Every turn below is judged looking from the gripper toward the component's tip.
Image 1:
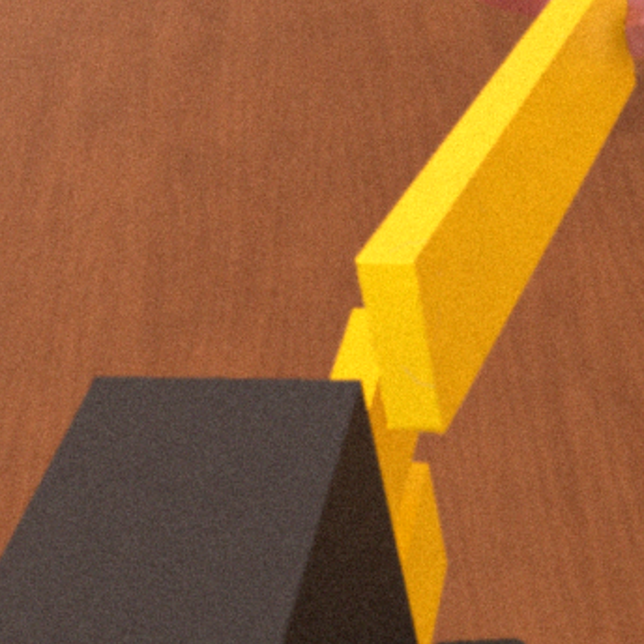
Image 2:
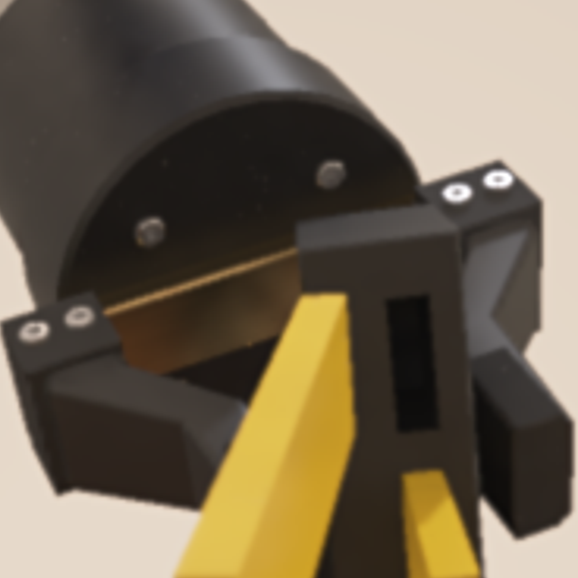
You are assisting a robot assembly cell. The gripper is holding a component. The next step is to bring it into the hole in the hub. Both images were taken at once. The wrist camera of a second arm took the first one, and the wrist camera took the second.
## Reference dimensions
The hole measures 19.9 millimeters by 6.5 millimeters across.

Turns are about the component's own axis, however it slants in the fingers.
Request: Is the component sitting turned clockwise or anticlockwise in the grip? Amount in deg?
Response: Anticlockwise, 5.1 degrees
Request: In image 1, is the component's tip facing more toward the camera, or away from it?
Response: Toward
